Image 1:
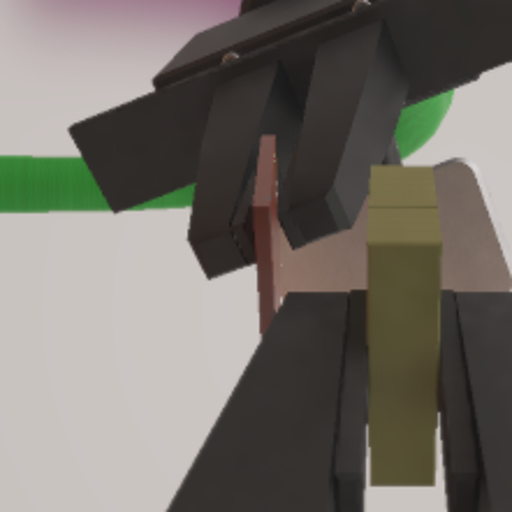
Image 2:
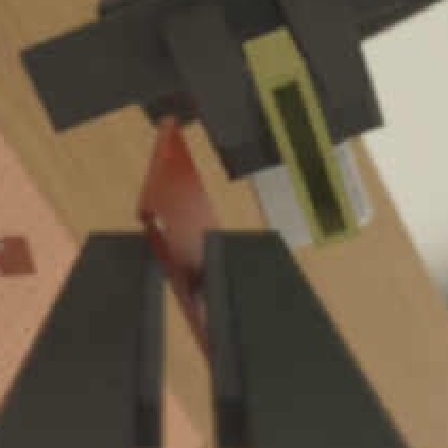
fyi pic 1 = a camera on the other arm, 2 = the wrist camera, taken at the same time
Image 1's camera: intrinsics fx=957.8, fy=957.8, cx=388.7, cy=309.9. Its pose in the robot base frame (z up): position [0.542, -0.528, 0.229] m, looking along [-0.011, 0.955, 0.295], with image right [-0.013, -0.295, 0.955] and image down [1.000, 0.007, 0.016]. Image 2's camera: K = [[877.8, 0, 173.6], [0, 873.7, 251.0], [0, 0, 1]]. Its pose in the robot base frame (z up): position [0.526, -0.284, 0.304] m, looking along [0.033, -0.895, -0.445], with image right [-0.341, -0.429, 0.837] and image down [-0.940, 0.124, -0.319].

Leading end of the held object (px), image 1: (266, 295)
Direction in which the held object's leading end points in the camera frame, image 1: [0.09, 0.44, -0.90]
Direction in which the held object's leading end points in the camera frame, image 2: [0.08, -0.47, 0.88]

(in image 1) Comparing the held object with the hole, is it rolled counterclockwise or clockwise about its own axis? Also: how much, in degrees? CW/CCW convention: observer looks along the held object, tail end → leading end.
Counterclockwise, 1°
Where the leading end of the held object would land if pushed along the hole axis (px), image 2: (197, 186)
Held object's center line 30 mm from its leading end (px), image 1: (271, 214)

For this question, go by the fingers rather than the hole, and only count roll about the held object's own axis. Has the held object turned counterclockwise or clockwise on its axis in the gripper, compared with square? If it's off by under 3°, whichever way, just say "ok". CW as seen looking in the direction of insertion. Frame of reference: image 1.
Counterclockwise
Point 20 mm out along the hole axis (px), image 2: (333, 218)
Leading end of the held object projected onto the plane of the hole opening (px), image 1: (265, 296)
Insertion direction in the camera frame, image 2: [-0.01, -0.45, 0.89]
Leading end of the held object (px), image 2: (197, 187)
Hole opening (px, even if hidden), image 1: (400, 277)

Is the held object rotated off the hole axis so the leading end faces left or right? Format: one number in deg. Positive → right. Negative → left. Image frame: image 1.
5

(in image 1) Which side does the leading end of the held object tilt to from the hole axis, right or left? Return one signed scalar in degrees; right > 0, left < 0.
5

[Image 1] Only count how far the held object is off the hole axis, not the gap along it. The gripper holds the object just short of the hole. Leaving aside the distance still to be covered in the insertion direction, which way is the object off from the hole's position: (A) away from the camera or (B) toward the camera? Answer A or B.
A

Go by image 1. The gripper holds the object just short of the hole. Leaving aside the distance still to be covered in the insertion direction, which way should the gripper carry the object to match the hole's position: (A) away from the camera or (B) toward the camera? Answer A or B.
B

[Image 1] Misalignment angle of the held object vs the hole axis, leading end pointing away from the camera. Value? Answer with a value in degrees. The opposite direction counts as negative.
-1

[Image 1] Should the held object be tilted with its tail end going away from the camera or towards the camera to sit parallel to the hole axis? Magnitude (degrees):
Towards, 1°
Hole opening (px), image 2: (310, 162)
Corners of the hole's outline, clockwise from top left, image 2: (270, 89), (297, 79), (348, 230), (323, 238)
